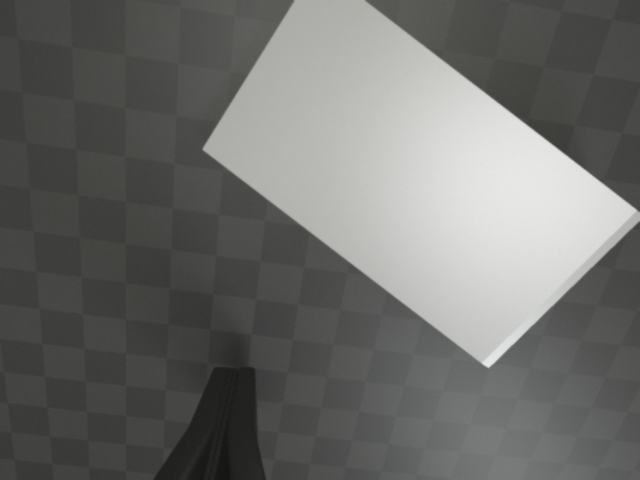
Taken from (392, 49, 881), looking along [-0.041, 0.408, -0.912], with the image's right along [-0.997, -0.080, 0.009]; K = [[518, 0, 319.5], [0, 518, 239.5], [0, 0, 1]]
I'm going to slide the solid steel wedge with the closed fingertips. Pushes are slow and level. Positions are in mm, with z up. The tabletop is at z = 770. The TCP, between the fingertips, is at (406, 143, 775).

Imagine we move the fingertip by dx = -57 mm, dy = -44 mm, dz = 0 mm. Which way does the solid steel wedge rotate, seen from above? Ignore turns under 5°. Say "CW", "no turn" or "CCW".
CCW

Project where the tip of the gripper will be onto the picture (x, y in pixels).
(490, 262)

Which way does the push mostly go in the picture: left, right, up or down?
right

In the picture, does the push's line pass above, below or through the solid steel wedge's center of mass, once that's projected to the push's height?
Below it

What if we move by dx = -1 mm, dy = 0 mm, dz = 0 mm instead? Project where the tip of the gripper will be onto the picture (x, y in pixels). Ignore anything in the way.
(239, 399)
